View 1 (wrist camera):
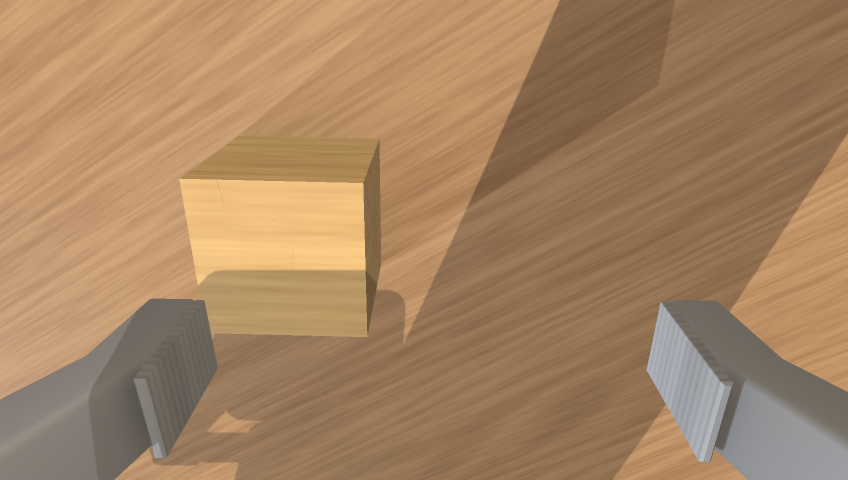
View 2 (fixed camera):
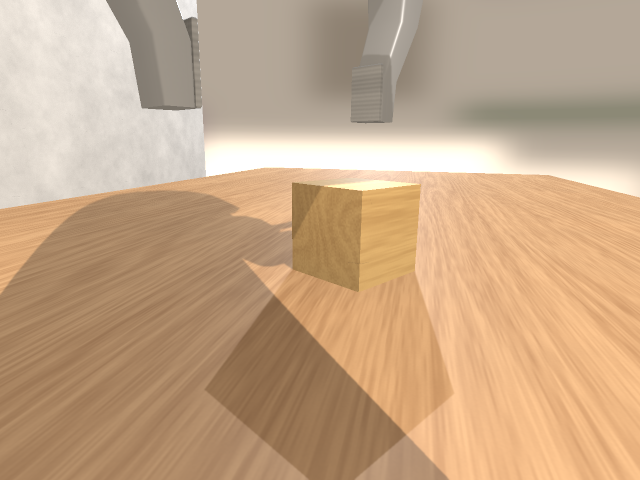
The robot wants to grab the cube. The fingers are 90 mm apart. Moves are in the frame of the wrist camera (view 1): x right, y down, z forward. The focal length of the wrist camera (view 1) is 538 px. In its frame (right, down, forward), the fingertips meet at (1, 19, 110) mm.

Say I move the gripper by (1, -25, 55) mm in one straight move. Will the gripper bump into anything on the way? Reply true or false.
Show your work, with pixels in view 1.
Path of the gripper's tip: (431, 335) to (431, 221)
Height above the table: 72 mm to 11 mm
After 30 mm, a finger hits the cube at (244, 240).
Answer: true

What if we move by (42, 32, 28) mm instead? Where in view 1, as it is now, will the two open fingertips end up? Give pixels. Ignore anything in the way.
(417, 438) and (769, 441)

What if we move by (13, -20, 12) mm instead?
(288, 237) and (686, 238)

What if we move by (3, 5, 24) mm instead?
(260, 336) and (621, 338)
